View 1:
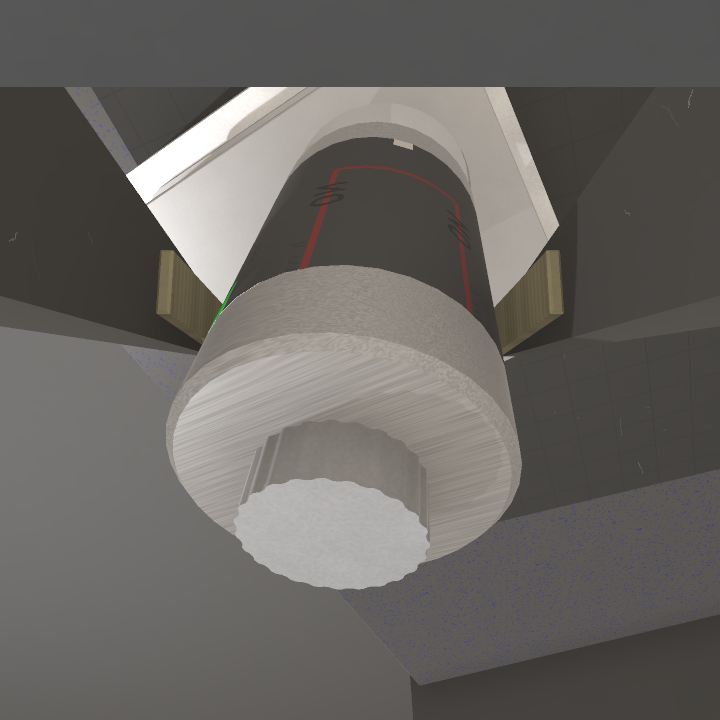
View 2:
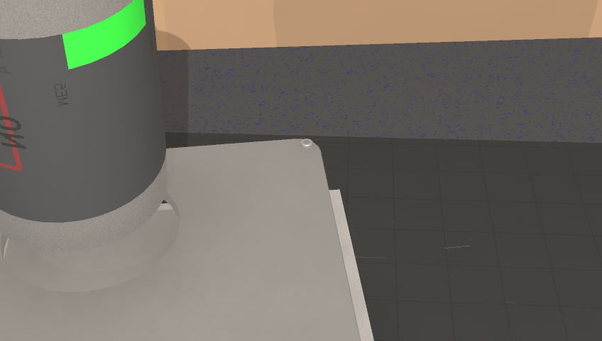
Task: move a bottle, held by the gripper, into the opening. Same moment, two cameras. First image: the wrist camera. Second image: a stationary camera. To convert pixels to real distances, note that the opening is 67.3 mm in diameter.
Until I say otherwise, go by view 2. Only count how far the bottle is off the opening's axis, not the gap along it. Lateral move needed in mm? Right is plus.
1.6 mm
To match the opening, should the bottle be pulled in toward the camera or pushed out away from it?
Pushed out
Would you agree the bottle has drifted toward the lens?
Yes
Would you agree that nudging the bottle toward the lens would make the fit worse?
Yes
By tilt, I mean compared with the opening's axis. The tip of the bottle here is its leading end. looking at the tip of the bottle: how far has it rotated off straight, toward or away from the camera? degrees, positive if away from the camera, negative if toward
+8°
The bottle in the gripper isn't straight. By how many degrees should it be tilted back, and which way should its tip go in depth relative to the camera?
8°, tip toward the camera
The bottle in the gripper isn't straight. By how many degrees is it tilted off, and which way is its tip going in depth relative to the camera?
8°, tip away from the camera
